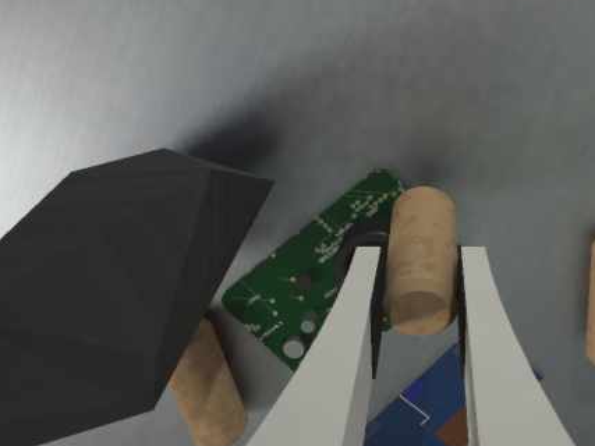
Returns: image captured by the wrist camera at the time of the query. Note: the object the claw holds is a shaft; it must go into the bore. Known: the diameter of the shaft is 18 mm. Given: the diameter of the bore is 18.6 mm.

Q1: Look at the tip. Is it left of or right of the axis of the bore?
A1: right

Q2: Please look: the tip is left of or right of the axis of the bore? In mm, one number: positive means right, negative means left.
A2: 11.8

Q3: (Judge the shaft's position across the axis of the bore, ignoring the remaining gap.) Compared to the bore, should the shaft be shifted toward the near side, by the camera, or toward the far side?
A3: Toward the far side, 23.1 mm.

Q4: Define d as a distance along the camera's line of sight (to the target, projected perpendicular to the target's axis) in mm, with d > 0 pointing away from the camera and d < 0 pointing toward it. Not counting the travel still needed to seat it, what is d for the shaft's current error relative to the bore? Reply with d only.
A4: -23.1

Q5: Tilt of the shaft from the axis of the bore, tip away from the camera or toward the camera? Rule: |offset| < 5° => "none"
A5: toward
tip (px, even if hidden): (424, 209)
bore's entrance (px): (376, 271)
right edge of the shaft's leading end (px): (447, 211)
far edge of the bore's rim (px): (373, 298)
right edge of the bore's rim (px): (406, 275)
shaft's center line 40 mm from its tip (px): (420, 306)
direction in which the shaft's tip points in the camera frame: [-0.01, -0.50, 0.87]
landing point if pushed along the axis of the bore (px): (424, 205)
